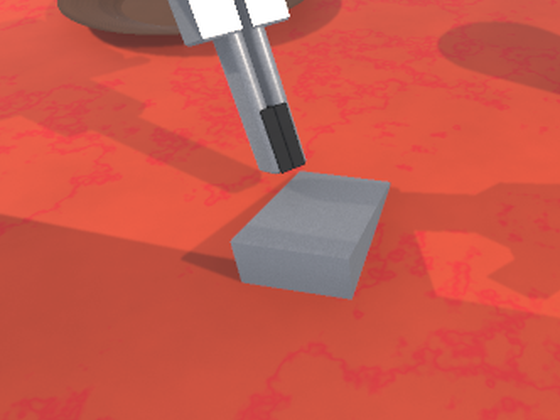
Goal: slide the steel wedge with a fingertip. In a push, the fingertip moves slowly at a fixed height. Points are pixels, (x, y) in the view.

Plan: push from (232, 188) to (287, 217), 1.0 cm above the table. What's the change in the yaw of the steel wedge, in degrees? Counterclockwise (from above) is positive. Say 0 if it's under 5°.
0

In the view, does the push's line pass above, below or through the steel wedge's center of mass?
Through it

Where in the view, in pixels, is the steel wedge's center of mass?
(314, 231)
